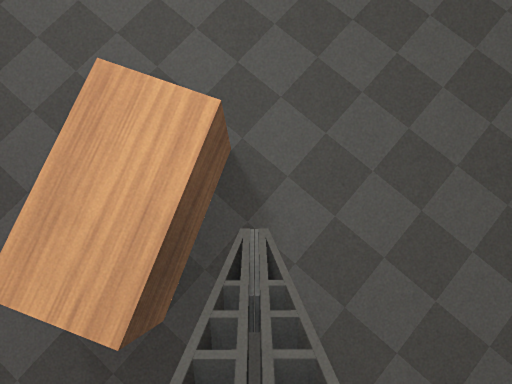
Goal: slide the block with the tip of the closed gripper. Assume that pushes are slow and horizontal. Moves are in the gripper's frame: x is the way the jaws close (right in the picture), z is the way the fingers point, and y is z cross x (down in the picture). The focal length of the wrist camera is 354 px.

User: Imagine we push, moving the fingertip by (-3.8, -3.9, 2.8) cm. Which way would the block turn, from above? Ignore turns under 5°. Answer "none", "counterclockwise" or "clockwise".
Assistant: counterclockwise
